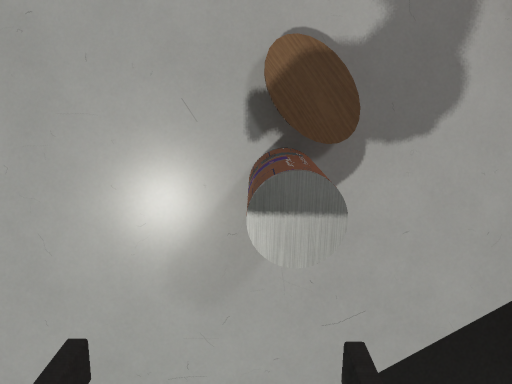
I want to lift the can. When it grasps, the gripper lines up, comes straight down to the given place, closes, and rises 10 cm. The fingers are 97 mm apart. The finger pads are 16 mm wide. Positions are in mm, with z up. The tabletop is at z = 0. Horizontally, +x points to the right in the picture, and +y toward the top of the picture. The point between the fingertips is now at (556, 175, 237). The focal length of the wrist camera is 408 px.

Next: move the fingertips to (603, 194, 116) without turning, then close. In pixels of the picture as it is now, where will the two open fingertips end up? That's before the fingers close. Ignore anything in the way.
(229, 220) and (375, 222)

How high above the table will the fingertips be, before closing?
116 mm

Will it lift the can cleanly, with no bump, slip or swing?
Yes.
